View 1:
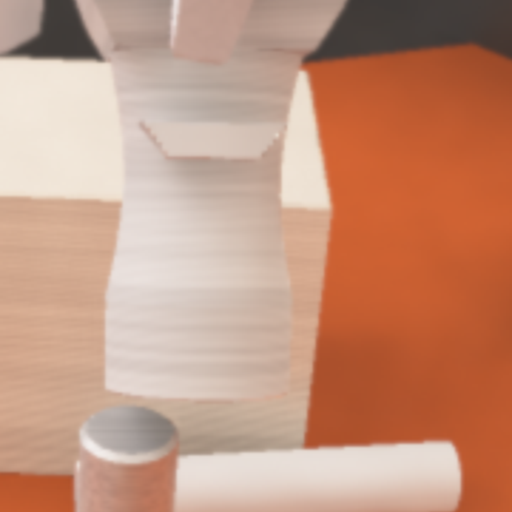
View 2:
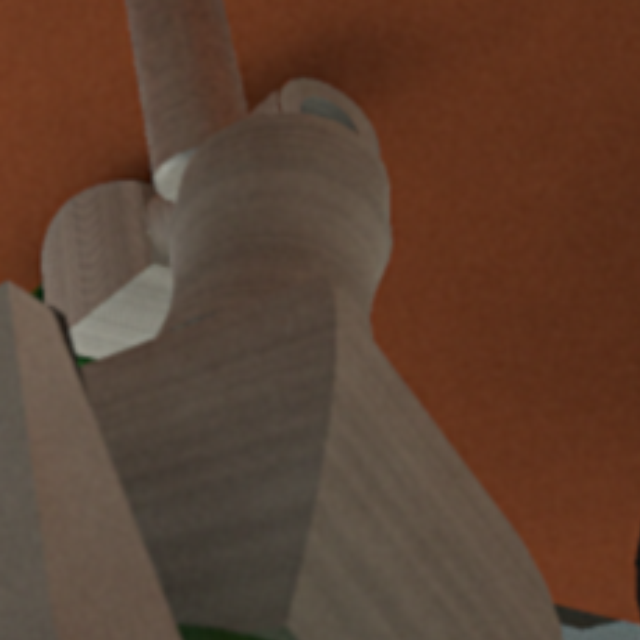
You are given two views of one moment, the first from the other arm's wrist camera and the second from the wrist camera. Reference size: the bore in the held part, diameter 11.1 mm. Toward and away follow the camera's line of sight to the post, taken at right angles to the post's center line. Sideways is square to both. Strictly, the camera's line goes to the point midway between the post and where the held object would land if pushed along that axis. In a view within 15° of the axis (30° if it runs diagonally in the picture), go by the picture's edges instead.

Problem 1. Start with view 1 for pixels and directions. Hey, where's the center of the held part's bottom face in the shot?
(196, 391)

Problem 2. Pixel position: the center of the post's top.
(129, 429)

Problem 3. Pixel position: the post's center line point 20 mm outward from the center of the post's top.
(136, 261)

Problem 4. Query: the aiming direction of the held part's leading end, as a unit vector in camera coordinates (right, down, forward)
[-0.02, 0.98, 0.19]

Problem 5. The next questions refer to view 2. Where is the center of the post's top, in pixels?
(207, 180)

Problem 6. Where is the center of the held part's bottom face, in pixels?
(279, 194)

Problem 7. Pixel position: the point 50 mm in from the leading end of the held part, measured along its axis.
(240, 548)

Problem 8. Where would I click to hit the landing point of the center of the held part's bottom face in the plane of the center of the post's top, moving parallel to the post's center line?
(270, 154)

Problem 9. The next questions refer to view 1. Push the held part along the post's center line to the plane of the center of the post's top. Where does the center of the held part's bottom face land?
(193, 432)

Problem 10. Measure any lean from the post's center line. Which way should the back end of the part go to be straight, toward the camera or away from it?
Toward the camera, by 26°.

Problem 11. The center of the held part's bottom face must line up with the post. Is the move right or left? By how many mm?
left, 6.8 mm

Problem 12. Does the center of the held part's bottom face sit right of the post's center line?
yes

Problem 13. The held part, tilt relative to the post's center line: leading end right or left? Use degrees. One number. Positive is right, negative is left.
2

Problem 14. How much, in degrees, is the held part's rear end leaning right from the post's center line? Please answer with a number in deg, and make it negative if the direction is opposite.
-2
